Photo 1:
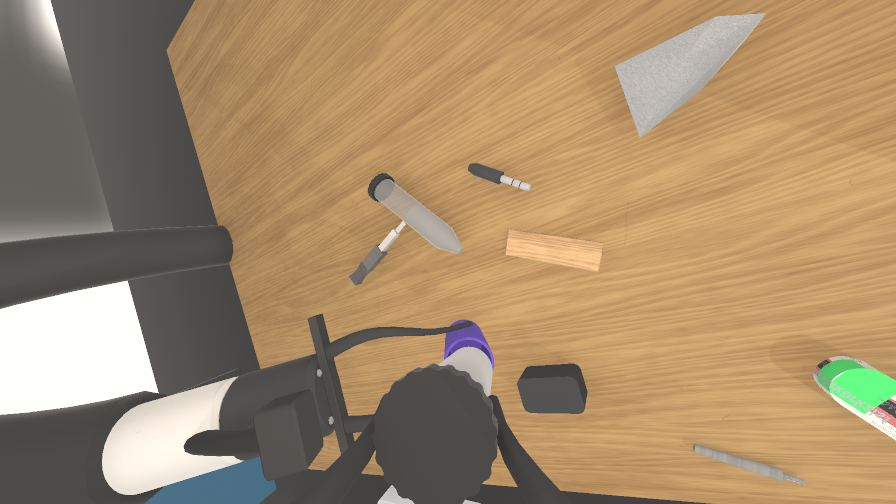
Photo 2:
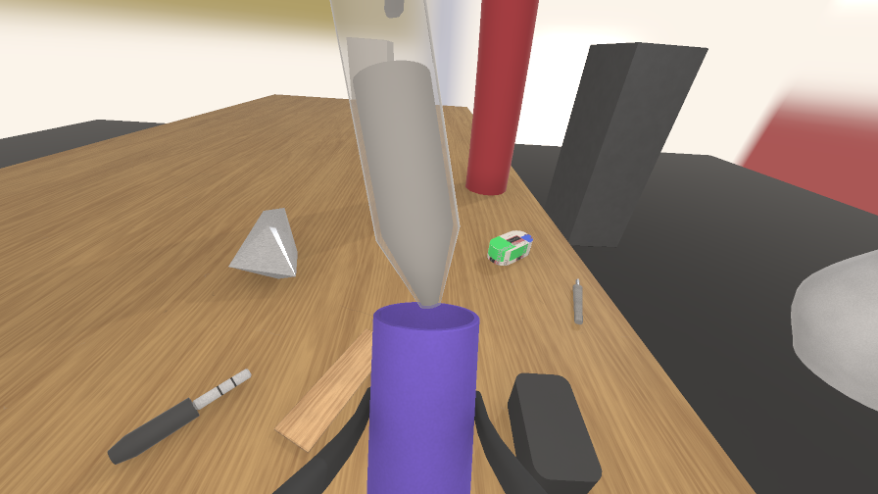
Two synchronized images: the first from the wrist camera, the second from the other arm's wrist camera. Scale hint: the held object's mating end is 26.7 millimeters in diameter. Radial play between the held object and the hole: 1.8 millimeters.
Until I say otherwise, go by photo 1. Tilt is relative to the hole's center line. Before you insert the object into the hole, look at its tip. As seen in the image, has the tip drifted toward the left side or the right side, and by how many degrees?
The right side, 7 degrees
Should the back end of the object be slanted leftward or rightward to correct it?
It should be slanted rightward.
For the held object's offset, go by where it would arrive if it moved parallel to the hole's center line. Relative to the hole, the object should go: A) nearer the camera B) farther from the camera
A
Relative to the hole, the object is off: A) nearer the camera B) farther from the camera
B
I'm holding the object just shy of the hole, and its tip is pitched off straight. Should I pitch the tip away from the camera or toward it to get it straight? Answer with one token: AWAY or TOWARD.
TOWARD
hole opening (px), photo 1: x=469, y=362
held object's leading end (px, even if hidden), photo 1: x=472, y=364
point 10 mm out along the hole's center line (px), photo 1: x=470, y=367
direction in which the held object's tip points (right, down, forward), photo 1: [0.16, 0.21, 0.96]
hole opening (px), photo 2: x=426, y=313
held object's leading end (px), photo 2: x=430, y=304
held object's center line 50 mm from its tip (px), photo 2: x=403, y=148
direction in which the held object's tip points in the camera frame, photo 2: [0.16, 0.98, 0.15]
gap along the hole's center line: 2.4 mm
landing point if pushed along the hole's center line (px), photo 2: x=430, y=312
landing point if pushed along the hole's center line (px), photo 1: x=472, y=363
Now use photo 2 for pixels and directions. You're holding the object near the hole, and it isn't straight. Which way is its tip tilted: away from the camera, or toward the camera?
away
